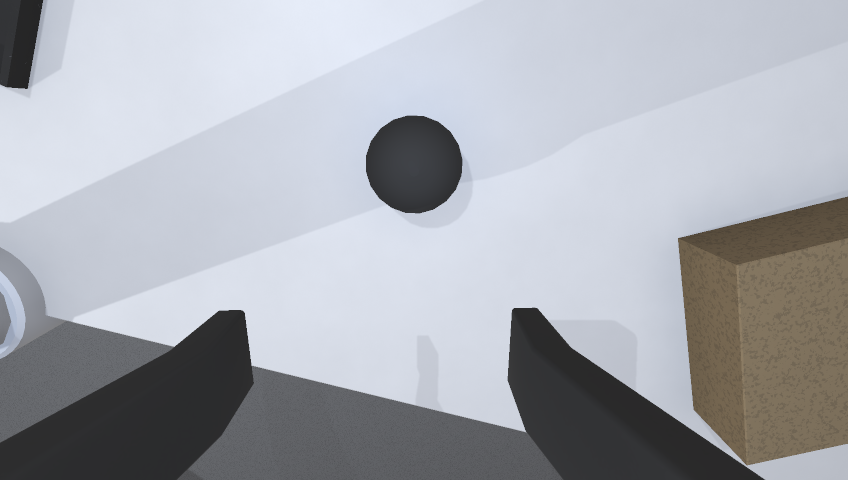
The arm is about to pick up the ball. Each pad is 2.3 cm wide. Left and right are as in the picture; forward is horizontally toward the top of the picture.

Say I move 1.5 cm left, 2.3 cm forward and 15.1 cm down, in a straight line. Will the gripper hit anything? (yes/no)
yes

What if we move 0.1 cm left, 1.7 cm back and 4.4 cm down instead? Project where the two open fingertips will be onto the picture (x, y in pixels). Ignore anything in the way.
[295, 328] and [481, 327]

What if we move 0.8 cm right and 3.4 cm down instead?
[308, 296] and [510, 295]
